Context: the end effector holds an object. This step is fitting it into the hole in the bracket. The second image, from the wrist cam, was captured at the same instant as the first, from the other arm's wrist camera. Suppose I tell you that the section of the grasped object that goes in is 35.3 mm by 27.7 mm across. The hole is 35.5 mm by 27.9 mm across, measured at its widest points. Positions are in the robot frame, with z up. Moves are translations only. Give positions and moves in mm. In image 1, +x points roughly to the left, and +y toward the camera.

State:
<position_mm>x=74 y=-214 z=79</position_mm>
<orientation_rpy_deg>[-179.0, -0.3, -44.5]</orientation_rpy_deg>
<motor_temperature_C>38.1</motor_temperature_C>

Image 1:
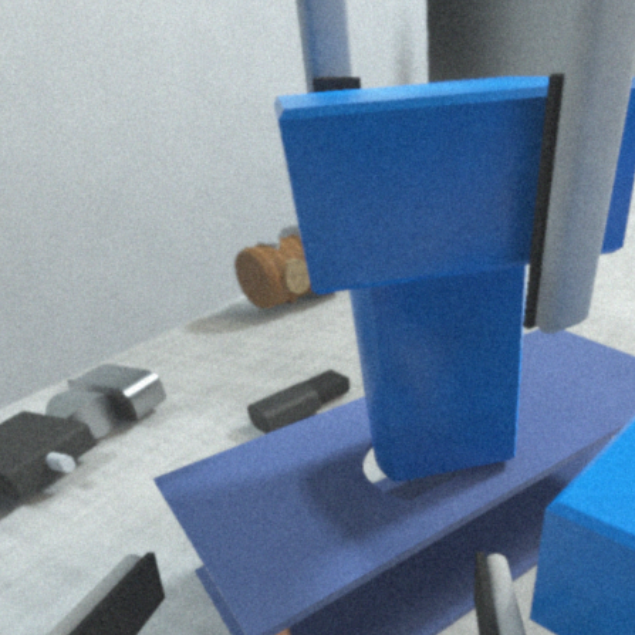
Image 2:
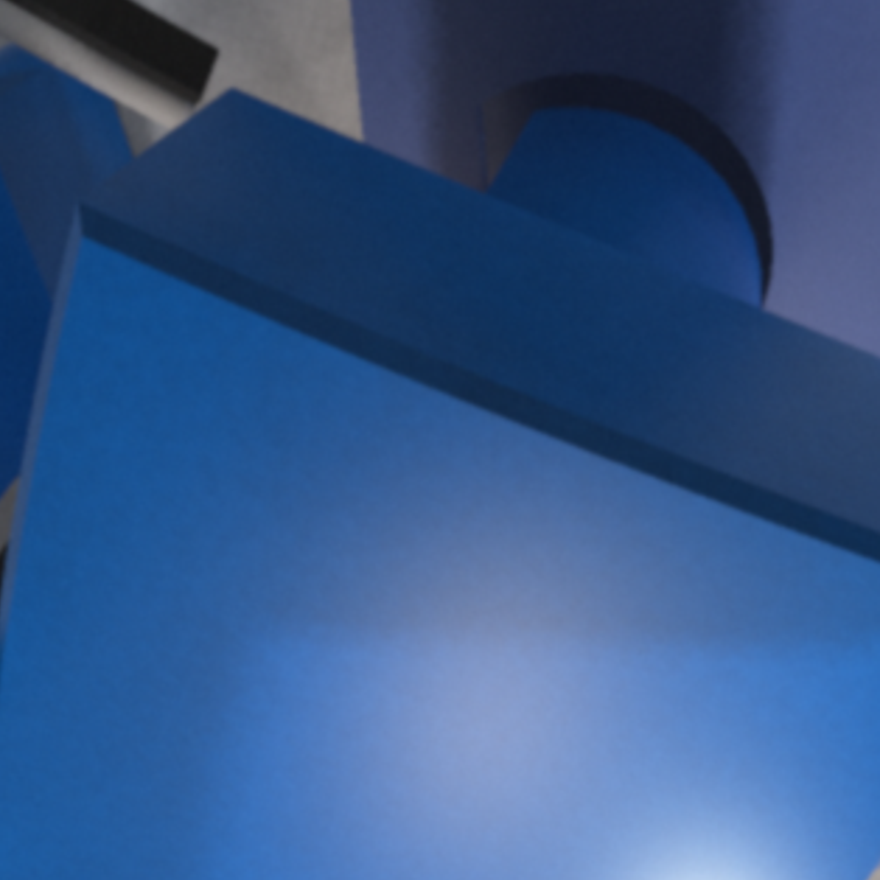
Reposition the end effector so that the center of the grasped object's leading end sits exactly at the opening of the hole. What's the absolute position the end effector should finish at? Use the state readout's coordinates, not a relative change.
x=77 y=-213 z=78
